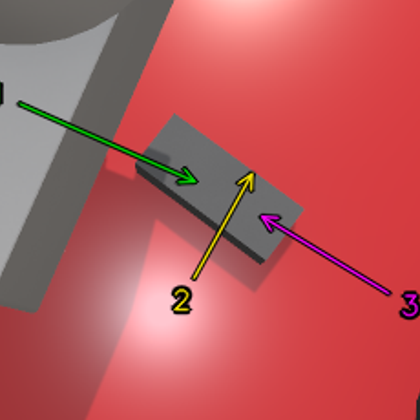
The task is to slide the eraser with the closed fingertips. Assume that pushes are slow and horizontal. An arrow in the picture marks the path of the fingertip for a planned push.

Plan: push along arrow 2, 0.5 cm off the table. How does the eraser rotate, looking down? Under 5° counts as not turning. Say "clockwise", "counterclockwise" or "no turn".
counterclockwise

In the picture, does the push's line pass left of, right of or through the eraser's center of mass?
Right of it

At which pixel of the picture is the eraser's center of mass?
[217, 189]

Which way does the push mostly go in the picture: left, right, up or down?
up

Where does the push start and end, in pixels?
From [193, 278] to [251, 174]
